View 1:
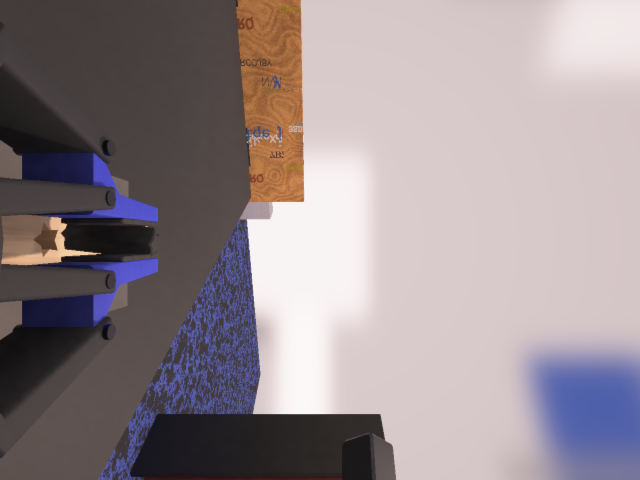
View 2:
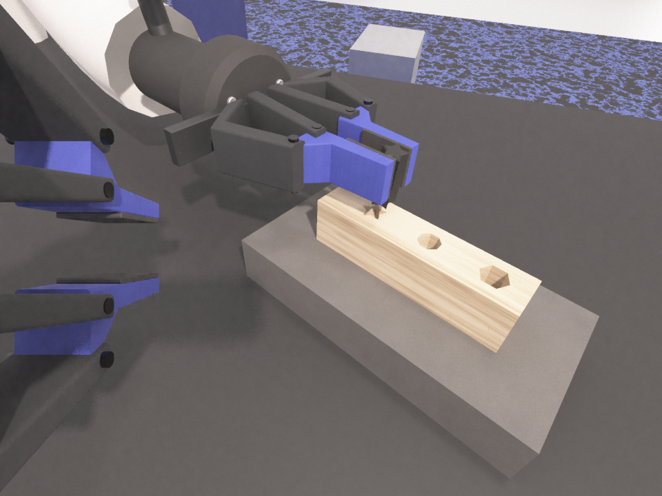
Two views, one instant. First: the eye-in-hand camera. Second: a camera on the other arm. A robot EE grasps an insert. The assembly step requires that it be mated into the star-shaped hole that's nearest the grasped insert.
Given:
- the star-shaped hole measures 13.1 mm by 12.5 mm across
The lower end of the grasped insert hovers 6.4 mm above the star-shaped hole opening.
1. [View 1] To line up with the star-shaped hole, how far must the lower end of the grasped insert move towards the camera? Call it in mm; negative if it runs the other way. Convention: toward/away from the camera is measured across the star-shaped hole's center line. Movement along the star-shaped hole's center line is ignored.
2

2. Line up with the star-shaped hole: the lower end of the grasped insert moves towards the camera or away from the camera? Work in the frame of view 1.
towards

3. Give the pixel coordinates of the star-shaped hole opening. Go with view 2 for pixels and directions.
[373, 211]

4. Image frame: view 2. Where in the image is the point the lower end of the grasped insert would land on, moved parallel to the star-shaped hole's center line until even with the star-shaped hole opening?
[380, 210]

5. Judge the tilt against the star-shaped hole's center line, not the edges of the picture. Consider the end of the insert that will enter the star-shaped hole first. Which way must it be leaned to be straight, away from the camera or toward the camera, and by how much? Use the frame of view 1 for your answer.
Away from the camera, 8°

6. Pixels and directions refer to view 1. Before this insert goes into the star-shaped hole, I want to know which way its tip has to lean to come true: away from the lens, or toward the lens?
Away from the lens

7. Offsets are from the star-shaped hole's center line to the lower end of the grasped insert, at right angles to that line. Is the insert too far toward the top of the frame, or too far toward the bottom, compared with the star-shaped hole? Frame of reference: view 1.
Too far toward the top

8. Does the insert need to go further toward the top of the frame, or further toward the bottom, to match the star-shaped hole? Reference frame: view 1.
Further toward the bottom

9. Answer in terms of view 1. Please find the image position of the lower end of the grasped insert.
[68, 233]

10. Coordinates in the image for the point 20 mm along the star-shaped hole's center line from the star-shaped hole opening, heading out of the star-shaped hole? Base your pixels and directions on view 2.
[379, 177]

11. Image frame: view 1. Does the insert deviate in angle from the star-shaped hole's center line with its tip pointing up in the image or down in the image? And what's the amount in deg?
8° up

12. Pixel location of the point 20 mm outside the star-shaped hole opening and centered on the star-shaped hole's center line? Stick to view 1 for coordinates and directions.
[100, 239]

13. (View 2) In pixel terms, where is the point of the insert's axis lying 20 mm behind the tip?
[389, 170]

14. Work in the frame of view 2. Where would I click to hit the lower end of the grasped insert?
[381, 200]

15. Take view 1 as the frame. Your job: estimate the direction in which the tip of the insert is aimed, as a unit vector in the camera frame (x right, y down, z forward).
[-0.98, -0.13, -0.14]

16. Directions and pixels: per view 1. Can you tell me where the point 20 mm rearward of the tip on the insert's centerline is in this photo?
[123, 239]

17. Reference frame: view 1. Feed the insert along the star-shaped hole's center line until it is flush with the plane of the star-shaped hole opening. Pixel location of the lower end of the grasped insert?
[51, 233]

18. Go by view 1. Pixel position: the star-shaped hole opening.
[47, 239]
